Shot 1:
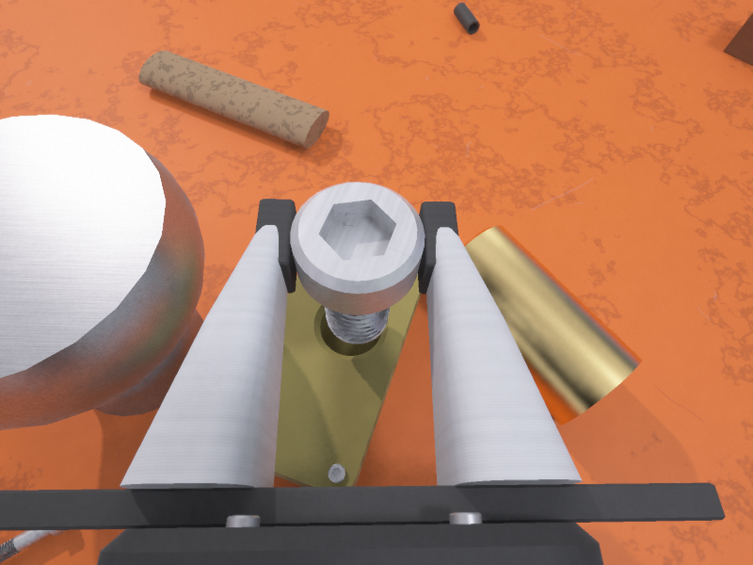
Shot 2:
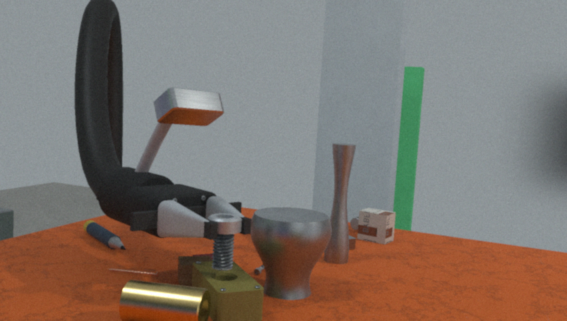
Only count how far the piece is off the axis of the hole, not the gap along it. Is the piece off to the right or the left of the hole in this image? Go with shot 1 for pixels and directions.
The right
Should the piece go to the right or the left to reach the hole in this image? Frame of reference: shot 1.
The left
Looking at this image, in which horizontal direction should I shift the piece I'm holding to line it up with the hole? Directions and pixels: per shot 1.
To the left.
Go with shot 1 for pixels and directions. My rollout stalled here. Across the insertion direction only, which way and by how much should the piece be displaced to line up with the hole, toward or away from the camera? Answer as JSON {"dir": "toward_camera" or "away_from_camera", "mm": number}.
{"dir": "away_from_camera", "mm": 1}
